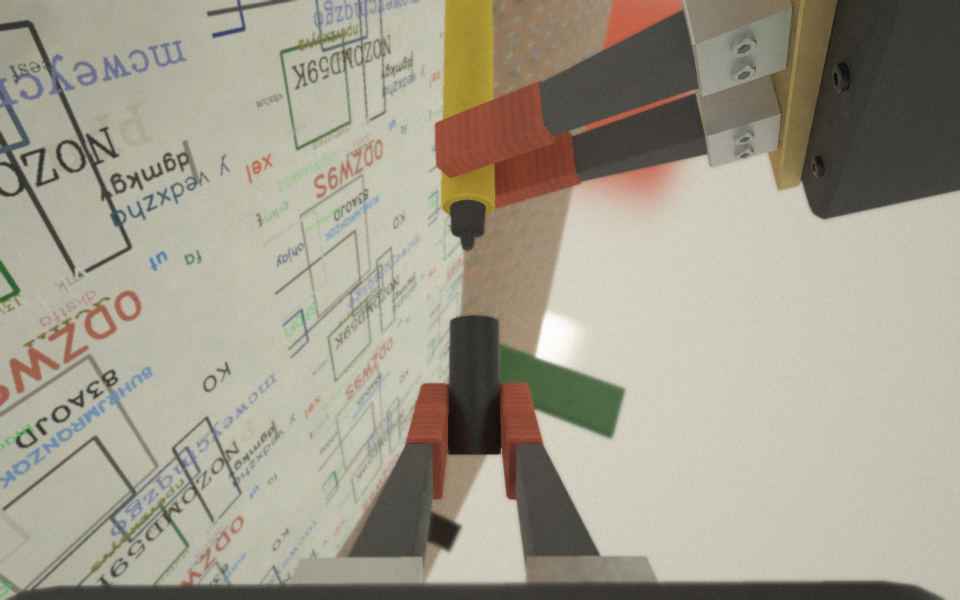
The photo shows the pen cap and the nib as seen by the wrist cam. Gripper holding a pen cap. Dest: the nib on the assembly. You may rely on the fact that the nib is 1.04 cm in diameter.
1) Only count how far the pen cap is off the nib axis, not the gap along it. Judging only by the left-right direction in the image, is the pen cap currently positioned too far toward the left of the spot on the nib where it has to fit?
No
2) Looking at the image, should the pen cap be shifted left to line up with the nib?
Yes
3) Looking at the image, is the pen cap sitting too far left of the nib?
No
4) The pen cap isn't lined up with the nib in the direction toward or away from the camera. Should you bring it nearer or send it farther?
Nearer
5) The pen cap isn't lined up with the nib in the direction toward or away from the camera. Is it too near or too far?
Too far
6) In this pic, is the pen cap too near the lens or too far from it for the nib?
Too far
